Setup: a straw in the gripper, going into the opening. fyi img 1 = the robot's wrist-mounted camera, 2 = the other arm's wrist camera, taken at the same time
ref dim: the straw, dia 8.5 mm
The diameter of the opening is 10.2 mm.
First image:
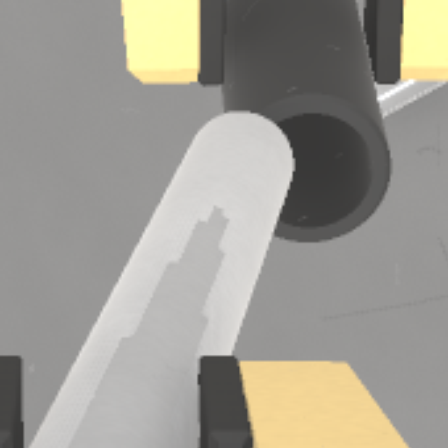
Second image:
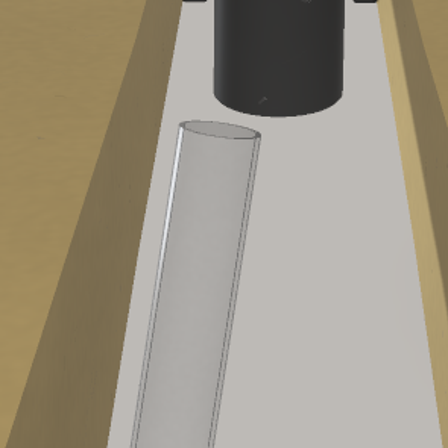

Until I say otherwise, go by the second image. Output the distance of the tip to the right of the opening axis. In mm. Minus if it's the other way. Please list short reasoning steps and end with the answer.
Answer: Tip at (220, 129), opening at (278, 95)
Gap along the axis ≈ 3.0 mm
Pushed straight in, it lands at (220, 102)
Its miss has a component of 57.8 px to the left
Scale that way ≈ 9.81 px/mm
Offset = 57.8 / 9.81 = 5.9 mm
=> -5.9
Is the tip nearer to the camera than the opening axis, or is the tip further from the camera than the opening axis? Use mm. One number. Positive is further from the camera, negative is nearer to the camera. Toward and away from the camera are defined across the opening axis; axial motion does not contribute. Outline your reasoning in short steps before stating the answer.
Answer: The second image: tip at (220, 129), opening at (278, 95)
The first image: tip at (240, 163), opening at (310, 171)
Let g be the gap along the axis, d the offset away from the second image's camera, and s the offset to the right in the second image
s ≈ -5.9 mm
In the second image it looks 3.5 mm out along the axis: 0.94 g - 0.34 d - 0.01 s = 3.5
In the first image it looks -1.5 mm out along the axis: 0.41 g + 0.9 d + 0.17 s = -1.5
Solving: g = 3.0 mm, d = -1.9 mm
=> -1.9
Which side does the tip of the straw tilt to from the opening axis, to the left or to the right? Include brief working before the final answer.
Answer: Tip at (220, 129)
30 mm back along its center line: (176, 417)
If it were straight, that would be at (218, 394)
The difference has a component of 40.1 px to the left
At about 9.67 px/mm, that's 40.1 / 9.67 = 4.1 mm
Its rear end leans asin(4.1 / 30) = 8° that way, so its tip points to the right
=> right
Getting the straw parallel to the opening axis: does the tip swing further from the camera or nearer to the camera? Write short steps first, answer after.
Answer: Tip at (220, 129)
30 mm back along its center line: (176, 417)
If it were straight, that would be at (218, 394)
The difference has a component of 29.0 px nearer to the camera
At about 5.14 px/mm, that's 29.0 / 5.14 = 5.6 mm
Its rear end leans asin(5.6 / 30) = 11° that way, so its tip points further from the camera
=> nearer
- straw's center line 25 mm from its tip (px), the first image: (208, 238)
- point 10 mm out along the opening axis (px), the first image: (318, 222)
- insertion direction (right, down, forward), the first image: [-0.05, -0.48, 0.88]
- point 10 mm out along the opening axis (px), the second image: (277, 185)
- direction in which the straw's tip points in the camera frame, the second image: [0.15, -0.99, -0.02]
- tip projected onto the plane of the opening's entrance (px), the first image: (239, 148)
